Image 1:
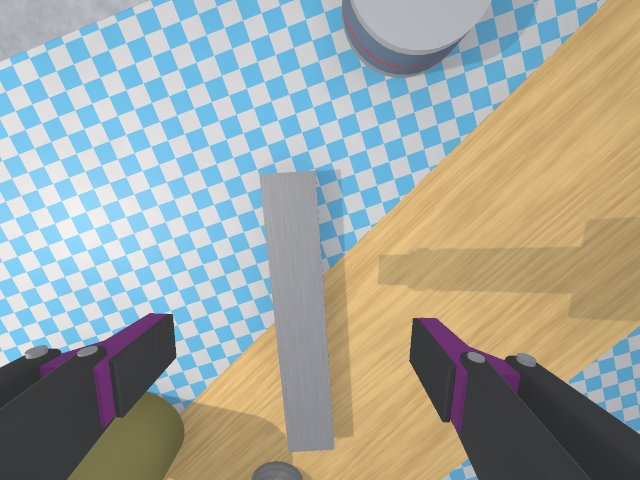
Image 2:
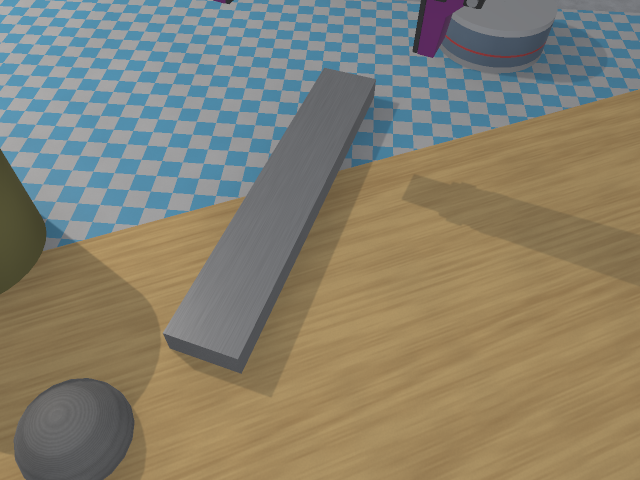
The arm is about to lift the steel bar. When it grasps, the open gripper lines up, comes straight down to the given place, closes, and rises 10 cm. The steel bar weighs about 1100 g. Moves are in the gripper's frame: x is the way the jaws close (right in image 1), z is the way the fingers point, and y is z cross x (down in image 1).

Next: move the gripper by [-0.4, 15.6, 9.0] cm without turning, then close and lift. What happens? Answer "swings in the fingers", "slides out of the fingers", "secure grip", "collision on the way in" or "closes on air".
swings in the fingers

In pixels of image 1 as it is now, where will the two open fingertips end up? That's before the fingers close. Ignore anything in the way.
[241, 444] and [356, 446]
